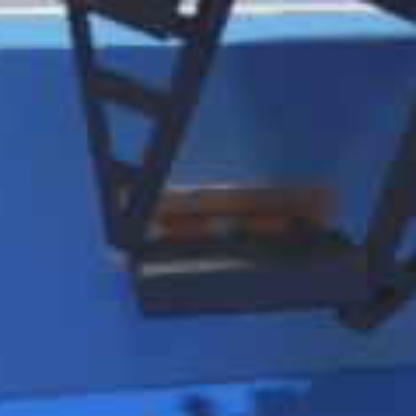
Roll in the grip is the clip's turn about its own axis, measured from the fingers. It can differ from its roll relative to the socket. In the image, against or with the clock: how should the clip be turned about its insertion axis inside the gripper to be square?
with the clock
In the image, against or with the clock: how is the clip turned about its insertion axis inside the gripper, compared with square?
against the clock
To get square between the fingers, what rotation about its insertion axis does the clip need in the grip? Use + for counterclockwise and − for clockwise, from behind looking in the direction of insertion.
-23°
